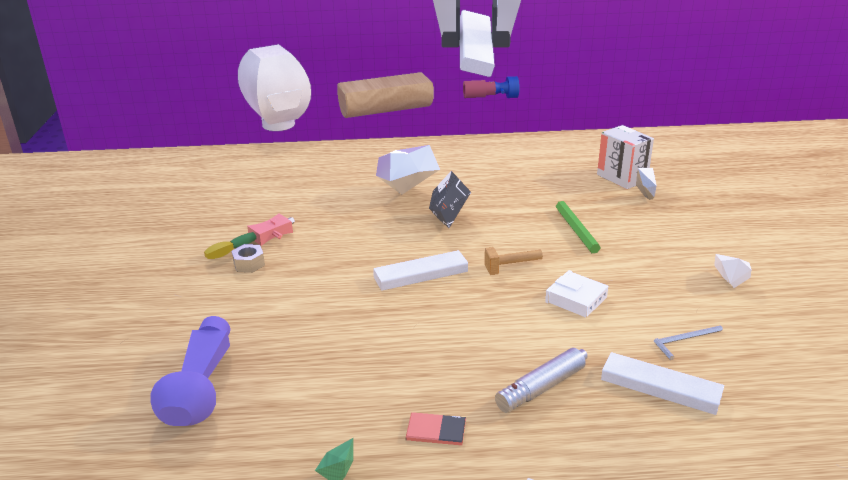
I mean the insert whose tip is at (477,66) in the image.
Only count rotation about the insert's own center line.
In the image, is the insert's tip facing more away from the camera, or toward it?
toward
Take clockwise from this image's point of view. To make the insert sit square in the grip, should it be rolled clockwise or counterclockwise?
counterclockwise
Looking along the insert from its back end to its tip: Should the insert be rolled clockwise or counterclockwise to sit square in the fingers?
clockwise
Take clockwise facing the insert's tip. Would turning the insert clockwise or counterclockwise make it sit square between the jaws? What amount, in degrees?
counterclockwise, 15°
